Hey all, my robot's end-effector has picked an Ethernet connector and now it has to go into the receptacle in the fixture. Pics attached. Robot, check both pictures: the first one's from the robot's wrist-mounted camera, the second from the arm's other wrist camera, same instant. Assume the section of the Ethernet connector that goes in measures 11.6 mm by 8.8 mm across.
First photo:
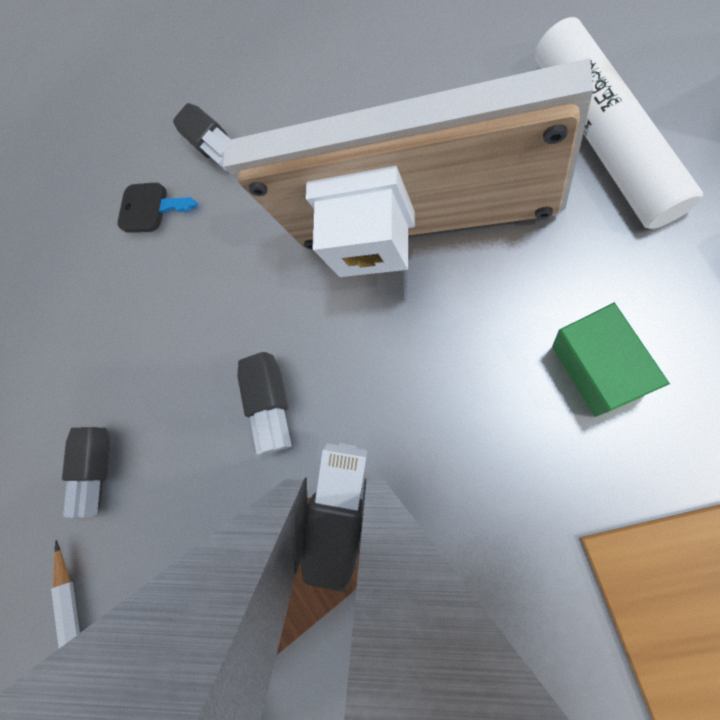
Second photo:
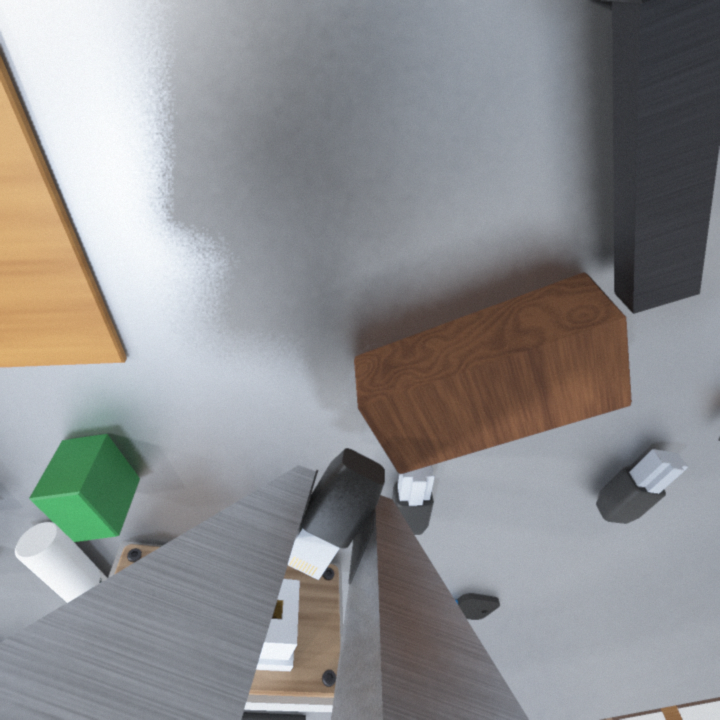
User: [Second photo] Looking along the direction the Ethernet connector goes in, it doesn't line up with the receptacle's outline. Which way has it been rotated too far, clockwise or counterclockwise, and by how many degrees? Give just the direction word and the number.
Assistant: clockwise 15
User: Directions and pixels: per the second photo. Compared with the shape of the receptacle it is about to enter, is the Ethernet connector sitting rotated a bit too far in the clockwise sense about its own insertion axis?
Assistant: Yes
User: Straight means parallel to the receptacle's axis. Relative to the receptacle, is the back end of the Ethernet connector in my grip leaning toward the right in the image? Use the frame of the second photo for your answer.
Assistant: Yes
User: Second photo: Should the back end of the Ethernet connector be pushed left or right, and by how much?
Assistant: Left, 7°
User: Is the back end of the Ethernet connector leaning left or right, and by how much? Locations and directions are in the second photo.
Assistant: Right, 7°
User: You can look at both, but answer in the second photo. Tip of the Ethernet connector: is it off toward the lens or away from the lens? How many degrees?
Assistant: Toward the lens, 19°
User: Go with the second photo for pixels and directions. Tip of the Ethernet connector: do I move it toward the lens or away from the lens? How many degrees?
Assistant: Away from the lens, 19°
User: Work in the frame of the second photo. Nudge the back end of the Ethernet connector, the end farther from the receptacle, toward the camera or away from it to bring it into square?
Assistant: Toward the camera
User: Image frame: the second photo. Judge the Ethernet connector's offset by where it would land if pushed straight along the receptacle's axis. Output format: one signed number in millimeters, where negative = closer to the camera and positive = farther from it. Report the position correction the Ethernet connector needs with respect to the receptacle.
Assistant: 10.4
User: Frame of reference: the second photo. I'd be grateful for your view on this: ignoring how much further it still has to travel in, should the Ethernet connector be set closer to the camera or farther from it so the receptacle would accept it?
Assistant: farther
